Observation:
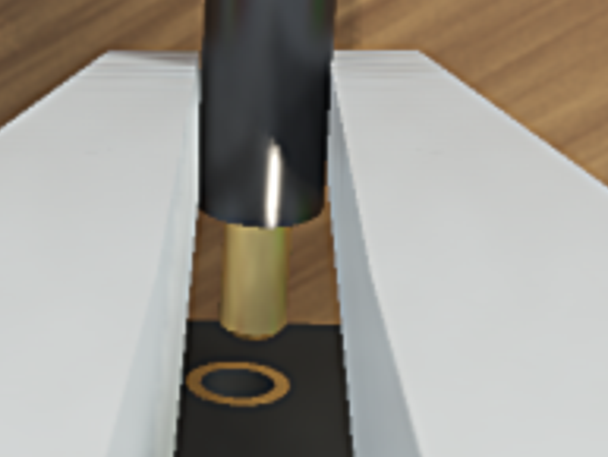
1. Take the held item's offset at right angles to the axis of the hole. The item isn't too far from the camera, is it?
Yes, it is.
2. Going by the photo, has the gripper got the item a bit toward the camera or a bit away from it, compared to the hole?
A bit away from the camera, 2.2 mm.
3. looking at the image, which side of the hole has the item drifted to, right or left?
right
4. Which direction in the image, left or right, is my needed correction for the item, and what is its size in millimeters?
Left, 0.9 mm
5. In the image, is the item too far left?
No
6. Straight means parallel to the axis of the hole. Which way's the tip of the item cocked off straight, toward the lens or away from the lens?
Away
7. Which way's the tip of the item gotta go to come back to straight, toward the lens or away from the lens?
Toward
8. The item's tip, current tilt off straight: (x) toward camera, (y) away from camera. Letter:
y
